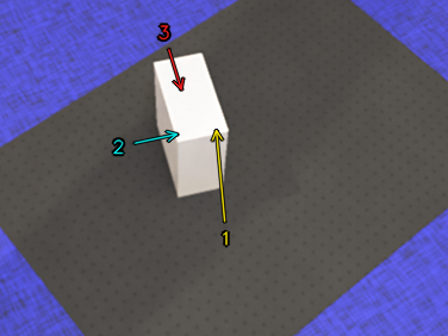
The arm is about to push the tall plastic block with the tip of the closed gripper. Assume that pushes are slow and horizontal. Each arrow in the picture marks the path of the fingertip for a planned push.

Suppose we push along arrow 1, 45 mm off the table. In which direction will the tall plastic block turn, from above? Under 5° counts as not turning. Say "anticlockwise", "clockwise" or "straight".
anticlockwise
